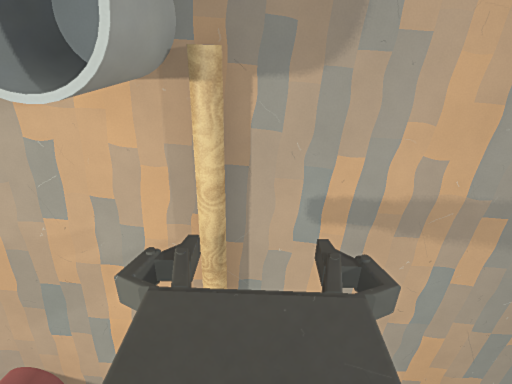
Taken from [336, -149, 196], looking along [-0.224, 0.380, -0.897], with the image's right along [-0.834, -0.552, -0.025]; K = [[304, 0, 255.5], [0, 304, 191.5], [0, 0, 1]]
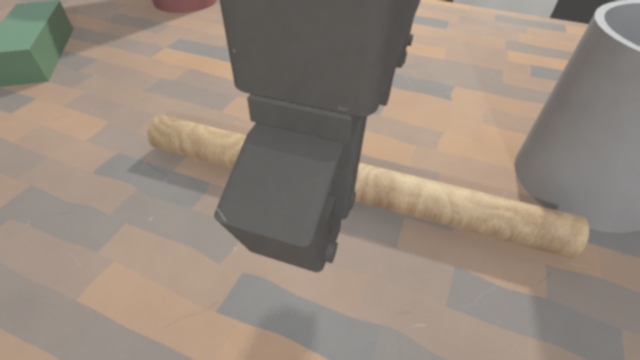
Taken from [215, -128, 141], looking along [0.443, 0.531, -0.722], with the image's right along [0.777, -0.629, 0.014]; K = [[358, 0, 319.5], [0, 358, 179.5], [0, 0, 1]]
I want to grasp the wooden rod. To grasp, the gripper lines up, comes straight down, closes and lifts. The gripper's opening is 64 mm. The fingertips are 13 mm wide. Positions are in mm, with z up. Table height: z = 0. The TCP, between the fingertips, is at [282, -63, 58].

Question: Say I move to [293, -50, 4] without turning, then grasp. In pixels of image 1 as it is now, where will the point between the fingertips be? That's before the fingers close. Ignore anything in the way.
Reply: [236, 207]

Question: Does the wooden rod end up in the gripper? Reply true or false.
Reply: true

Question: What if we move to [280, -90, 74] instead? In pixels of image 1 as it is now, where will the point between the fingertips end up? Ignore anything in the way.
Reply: [291, 229]

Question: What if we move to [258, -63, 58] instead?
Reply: [292, 266]

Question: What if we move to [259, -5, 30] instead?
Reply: [239, 292]
